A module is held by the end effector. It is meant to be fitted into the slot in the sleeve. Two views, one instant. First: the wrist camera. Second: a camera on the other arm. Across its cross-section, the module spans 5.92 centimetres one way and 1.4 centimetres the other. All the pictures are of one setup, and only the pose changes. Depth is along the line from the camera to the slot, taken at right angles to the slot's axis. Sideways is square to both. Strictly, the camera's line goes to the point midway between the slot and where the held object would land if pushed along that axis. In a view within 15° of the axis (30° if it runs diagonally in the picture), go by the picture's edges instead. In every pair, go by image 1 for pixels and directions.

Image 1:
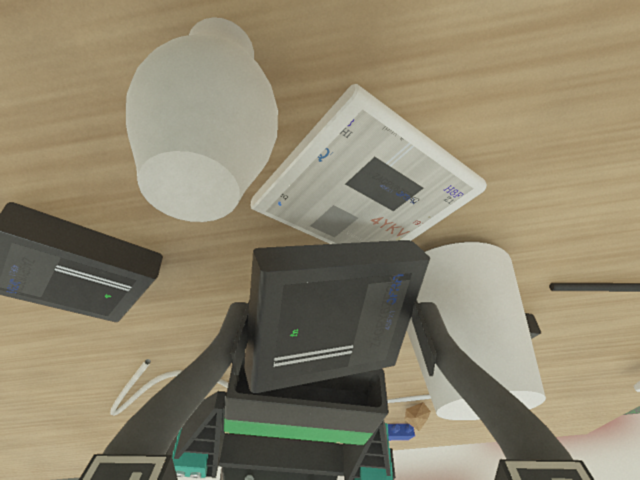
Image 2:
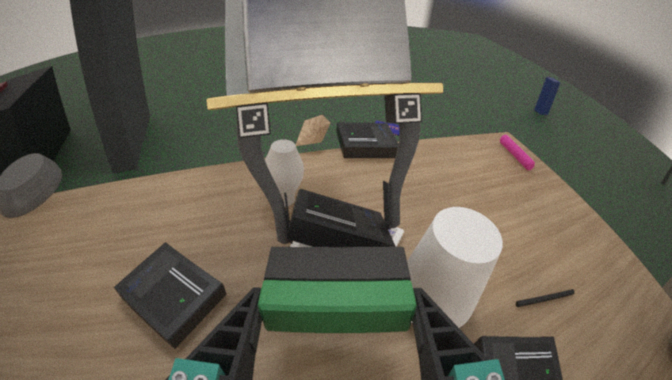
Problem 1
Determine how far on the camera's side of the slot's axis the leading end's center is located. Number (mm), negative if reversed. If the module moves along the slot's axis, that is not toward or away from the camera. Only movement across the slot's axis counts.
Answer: -1
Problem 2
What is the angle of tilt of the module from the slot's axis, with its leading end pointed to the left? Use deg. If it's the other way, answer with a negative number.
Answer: -8
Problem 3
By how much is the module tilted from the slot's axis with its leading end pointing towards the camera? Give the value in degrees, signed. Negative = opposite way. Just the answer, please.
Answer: 14
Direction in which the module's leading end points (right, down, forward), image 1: [-0.14, 0.87, 0.47]

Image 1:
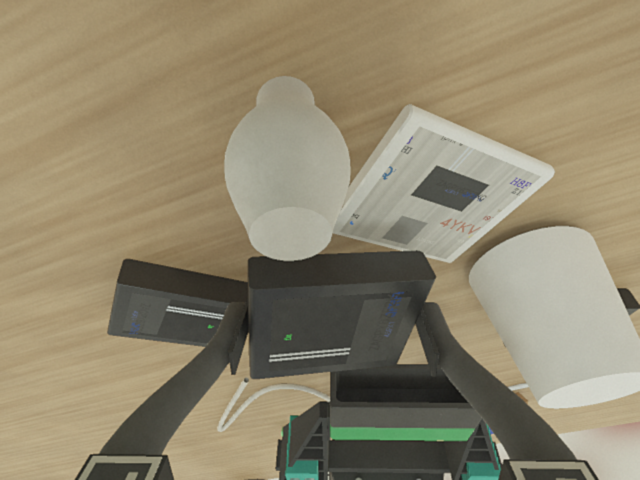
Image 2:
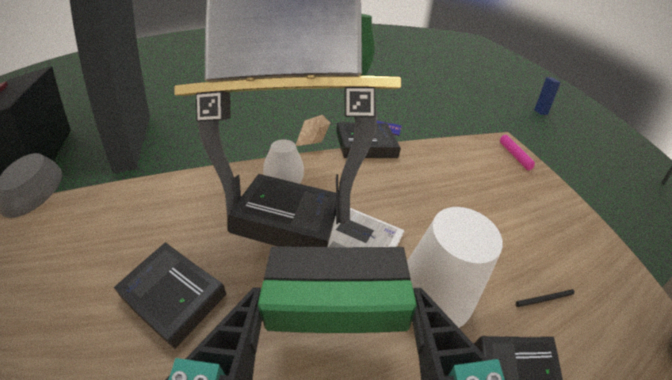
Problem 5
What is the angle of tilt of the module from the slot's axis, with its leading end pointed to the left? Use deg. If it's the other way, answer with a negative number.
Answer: 7
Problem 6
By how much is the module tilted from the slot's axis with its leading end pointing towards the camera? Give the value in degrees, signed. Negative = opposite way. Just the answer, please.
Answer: 4
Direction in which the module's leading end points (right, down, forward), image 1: [-0.11, 0.75, 0.65]
